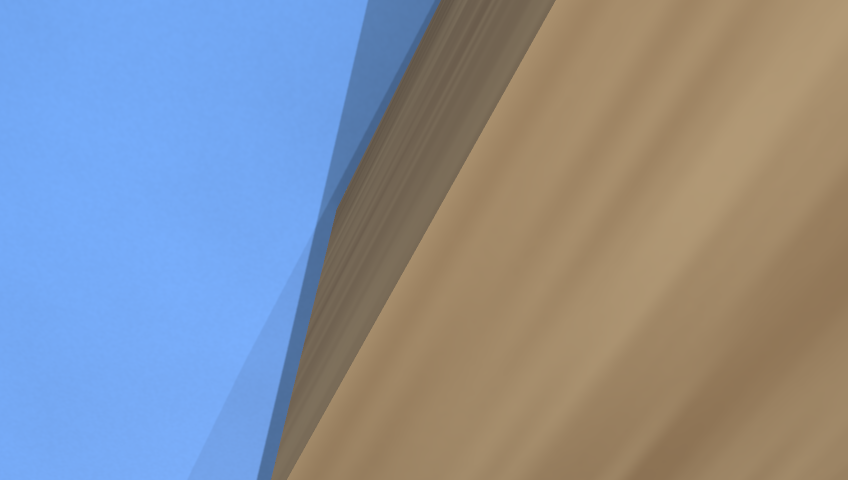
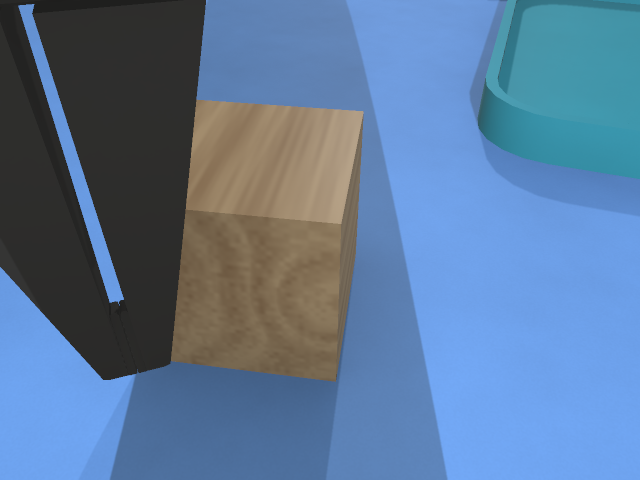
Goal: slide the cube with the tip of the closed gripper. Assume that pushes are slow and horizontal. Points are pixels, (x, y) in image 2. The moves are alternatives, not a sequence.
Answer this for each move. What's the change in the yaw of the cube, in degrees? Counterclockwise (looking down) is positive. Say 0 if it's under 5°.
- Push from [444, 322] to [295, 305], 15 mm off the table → -29
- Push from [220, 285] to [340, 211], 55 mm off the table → 21
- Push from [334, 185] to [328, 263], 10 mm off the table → -18
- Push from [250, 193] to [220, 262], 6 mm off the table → 28
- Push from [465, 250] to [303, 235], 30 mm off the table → 0
